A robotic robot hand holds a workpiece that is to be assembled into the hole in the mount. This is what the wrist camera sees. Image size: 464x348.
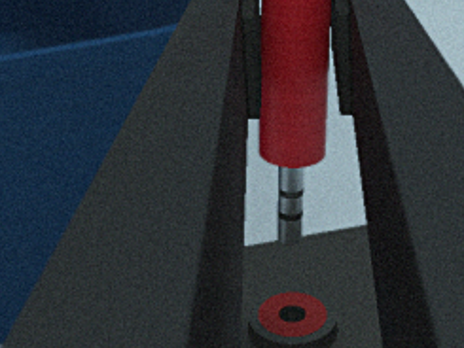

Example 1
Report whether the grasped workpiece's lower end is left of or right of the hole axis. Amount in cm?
0.02 cm left

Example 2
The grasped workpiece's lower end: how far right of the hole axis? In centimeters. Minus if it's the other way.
-0.02

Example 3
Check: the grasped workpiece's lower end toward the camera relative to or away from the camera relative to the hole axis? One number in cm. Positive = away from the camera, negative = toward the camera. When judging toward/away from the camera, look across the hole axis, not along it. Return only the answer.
0.14

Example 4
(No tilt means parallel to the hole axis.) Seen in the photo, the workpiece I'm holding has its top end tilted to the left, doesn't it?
No

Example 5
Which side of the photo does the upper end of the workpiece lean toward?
The right.

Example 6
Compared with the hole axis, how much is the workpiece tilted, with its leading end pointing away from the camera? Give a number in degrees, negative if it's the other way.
-1

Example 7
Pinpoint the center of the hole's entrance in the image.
[292, 314]

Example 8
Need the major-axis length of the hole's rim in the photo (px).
27

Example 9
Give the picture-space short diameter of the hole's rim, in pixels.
18

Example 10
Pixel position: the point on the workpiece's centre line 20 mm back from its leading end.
[293, 111]

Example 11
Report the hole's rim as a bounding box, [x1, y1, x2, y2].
[278, 305, 306, 322]

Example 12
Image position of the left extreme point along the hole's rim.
[278, 314]

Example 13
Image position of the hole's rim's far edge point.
[292, 305]

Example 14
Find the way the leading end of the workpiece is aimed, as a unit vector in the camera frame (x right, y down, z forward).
[-0.02, 0.96, 0.28]

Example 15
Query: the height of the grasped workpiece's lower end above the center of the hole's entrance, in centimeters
1.11

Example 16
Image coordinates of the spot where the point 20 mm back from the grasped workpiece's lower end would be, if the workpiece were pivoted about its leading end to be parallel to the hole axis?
[286, 112]
